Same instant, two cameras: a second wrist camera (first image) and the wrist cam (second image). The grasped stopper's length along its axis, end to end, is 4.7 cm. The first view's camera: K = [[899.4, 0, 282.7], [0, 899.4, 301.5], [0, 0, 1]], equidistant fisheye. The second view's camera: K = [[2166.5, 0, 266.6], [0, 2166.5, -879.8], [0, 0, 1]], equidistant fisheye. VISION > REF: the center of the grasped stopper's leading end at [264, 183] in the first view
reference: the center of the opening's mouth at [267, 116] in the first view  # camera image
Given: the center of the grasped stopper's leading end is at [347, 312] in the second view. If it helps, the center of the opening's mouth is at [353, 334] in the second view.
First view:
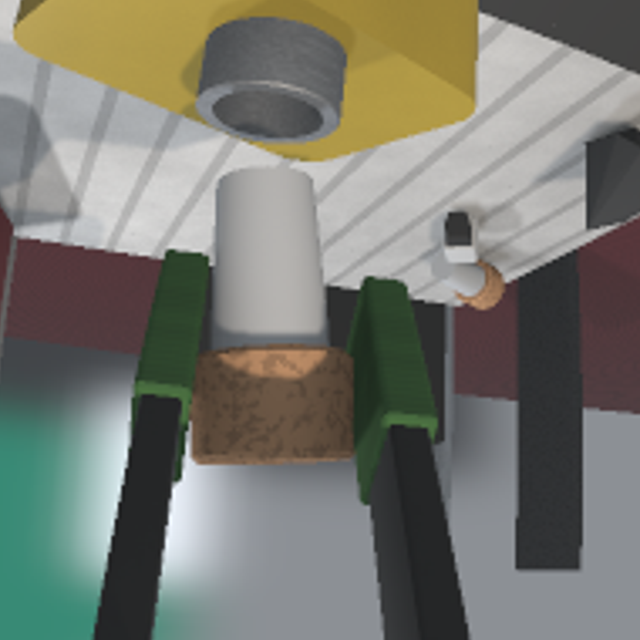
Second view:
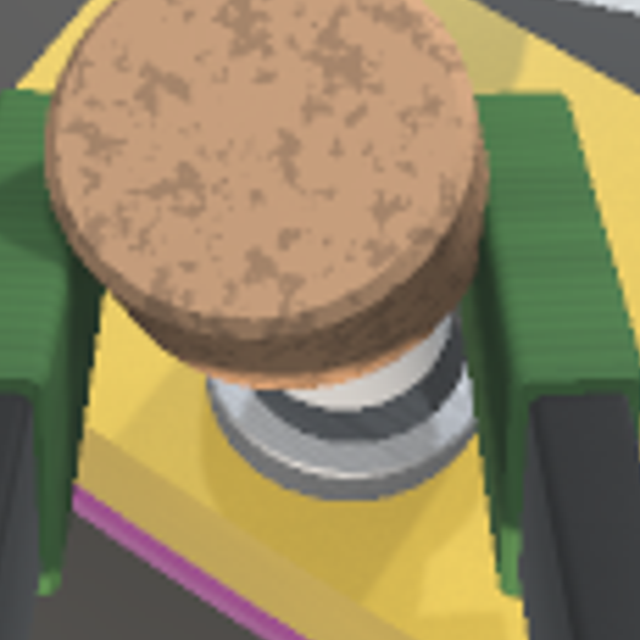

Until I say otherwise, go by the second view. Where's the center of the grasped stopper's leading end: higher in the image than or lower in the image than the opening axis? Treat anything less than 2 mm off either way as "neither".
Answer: neither
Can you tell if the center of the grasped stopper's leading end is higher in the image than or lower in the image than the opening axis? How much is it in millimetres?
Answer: 1.4 mm lower
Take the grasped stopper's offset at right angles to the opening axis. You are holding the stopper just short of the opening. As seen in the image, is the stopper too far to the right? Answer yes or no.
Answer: No
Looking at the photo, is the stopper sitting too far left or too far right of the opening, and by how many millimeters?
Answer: Too far left, 0.9 mm
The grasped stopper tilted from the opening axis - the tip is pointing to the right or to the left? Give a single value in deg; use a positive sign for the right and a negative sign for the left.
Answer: 8
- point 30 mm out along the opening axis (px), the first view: [246, 280]
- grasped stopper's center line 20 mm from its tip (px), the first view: [268, 298]
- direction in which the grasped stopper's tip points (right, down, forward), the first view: [-0.04, -0.98, 0.21]
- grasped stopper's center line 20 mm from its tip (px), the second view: [313, 246]
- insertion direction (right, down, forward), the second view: [0.00, 0.72, 0.69]
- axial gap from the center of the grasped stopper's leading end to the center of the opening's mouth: 13.0 mm
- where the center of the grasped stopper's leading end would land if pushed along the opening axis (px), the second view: [343, 350]
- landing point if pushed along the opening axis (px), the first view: [273, 113]
